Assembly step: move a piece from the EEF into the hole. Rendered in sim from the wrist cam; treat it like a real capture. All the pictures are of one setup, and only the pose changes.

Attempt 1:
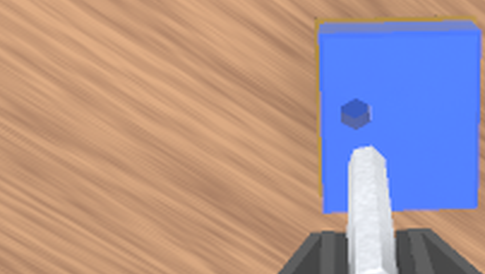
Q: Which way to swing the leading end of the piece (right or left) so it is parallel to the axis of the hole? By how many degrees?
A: 2° left
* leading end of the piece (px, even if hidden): (366,161)
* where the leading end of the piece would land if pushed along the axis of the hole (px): (361,121)
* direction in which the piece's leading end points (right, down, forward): [-0.03, -0.21, 0.98]

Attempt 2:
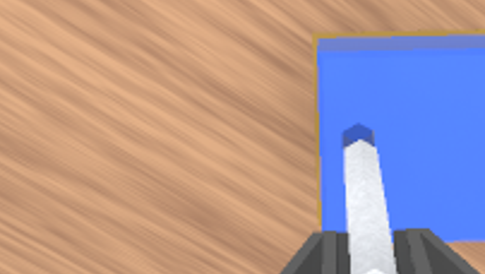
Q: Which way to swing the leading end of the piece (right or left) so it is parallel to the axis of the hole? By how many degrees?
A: 0°
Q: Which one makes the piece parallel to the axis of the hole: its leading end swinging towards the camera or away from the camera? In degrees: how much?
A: 0°
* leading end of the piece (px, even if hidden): (360,156)
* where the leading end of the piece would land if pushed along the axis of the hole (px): (358,140)
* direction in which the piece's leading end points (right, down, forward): [-0.06, -0.23, 0.97]
